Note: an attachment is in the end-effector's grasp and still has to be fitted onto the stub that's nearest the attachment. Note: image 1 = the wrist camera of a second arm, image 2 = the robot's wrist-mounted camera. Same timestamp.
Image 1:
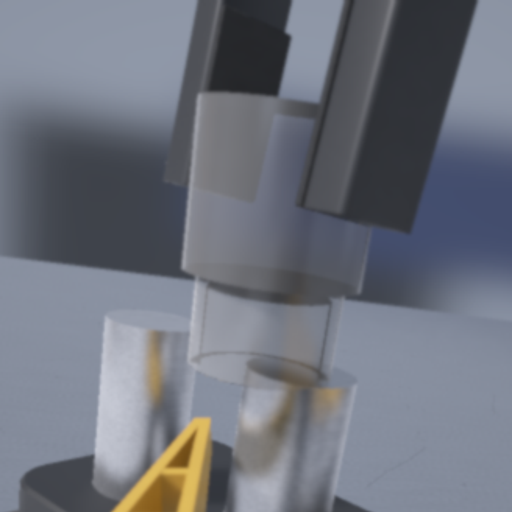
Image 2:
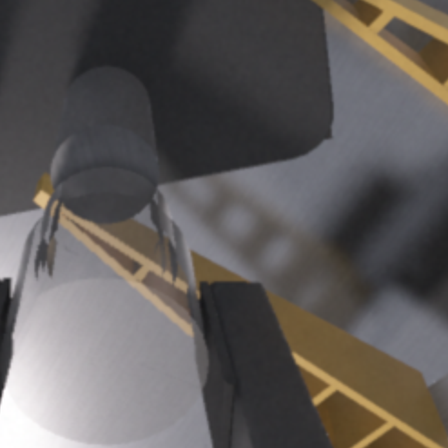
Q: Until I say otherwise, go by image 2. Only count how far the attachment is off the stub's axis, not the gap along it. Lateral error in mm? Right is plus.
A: 0.6 mm

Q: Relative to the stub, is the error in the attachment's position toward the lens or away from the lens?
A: Away from the lens
